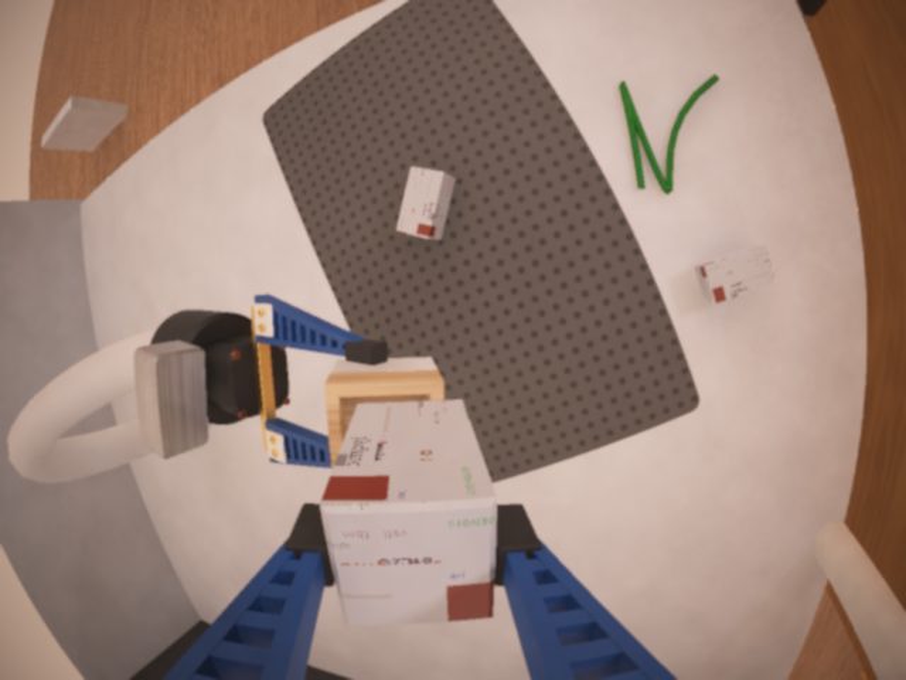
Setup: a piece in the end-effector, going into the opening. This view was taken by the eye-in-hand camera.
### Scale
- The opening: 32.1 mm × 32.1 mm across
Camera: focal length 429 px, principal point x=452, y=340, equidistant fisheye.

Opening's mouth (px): x=386, y=438
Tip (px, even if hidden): x=412, y=447
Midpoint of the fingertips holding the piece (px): x=413, y=524
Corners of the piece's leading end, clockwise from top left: x=362, y=406, x=457, y=402, x=459, y=485, x=370, y=489
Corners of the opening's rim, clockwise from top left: x=339, y=397, x=429, y=395, x=430, y=475, x=346, y=478
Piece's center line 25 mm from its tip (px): x=412, y=488
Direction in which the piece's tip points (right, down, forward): [-0.09, -0.17, 0.98]
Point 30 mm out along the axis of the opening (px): x=387, y=476
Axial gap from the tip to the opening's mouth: 25 mm
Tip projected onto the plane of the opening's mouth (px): x=407, y=420

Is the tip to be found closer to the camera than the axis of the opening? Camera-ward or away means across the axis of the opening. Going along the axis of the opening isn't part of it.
Yes

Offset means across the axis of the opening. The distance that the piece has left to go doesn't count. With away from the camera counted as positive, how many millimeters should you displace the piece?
6 mm

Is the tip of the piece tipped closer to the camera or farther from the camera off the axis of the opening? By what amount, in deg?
0°

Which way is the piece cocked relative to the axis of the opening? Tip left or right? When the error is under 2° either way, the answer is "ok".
Right

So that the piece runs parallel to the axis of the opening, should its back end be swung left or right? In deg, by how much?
4° right

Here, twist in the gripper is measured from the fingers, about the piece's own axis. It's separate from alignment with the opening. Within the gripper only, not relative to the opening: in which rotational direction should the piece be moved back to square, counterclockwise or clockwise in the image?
Clockwise

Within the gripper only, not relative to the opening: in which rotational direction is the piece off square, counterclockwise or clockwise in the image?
Counterclockwise
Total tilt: 4°
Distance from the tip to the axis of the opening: 11 mm
